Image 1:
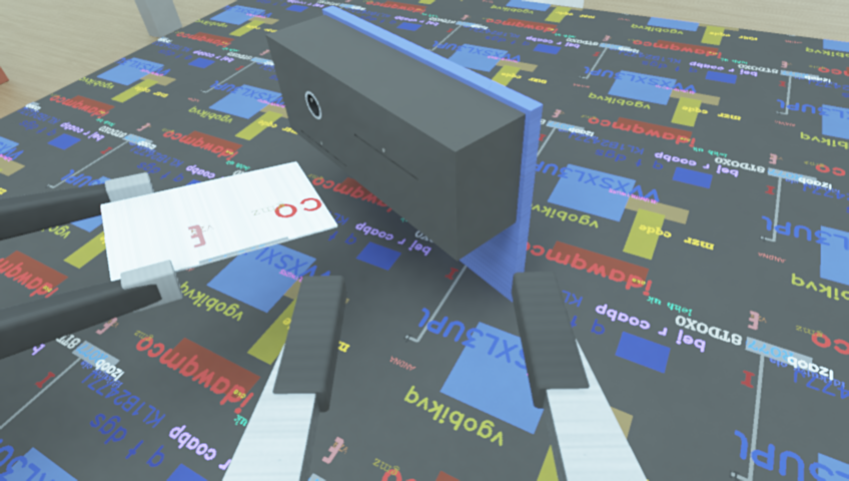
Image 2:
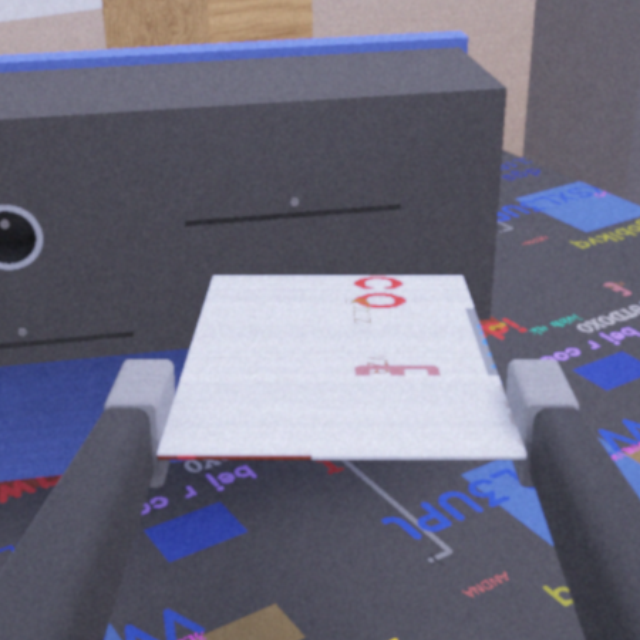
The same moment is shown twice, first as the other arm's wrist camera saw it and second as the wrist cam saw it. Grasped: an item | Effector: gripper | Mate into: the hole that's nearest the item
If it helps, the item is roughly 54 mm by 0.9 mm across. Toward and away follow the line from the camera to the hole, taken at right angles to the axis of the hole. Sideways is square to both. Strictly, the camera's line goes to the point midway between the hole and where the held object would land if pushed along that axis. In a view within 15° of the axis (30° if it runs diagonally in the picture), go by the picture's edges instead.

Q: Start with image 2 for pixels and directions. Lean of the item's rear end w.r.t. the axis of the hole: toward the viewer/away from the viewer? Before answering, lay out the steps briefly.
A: Tip at (337, 277)
50 mm back along its center line: (339, 364)
If it were straight, that would be at (391, 394)
The difference has a component of 44.3 px toward the viewer
At about 4.74 px/mm, that's 44.3 / 4.74 = 9.3 mm
Its rear end leans asin(9.3 / 50) = 11° that way, so its tip points away from the viewer
Answer: toward

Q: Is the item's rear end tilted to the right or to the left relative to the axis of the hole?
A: left

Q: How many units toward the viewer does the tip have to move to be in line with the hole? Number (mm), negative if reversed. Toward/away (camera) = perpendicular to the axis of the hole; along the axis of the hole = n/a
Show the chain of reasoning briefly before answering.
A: Image 2: tip at (337, 277), hole at (294, 215)
Image 1: tip at (315, 192), hole at (384, 156)
Let g be the gap along the axis, d the offset away from image 2's camera, and s the offset to the right in image 2
s ≈ 3.3 mm
In image 2 it looks 16.0 mm out along the axis: 0.4 g + 0.92 d - 0.01 s = 16.0
In image 1 it looks 35.9 mm out along the axis: 0.9 g + 0.13 d - 0.42 s = 35.9
Solving: g = 41.5 mm, d = -0.6 mm
Answer: -0.6

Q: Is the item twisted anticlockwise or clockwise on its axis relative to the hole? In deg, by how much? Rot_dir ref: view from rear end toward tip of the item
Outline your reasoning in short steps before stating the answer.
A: Across its tip, its midline runs from (220, 277) to (455, 277)
Matched to the hole, that would run from (220, 279) to (455, 275)
So it's rolled about 1° clockwise
Answer: 1 degree clockwise

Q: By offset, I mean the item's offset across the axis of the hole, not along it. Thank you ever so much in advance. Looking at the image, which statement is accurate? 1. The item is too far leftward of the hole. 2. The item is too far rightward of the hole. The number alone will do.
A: 2
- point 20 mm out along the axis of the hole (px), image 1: (351, 172)
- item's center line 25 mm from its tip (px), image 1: (261, 205)
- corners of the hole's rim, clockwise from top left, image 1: (355, 133), (418, 178), (418, 180), (355, 136)
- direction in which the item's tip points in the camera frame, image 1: [0.87, -0.27, 0.40]
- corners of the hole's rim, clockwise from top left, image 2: (188, 220), (398, 204), (398, 210), (188, 226)
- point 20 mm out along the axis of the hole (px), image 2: (308, 246)
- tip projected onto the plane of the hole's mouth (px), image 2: (306, 207)
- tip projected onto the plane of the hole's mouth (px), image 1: (387, 155)
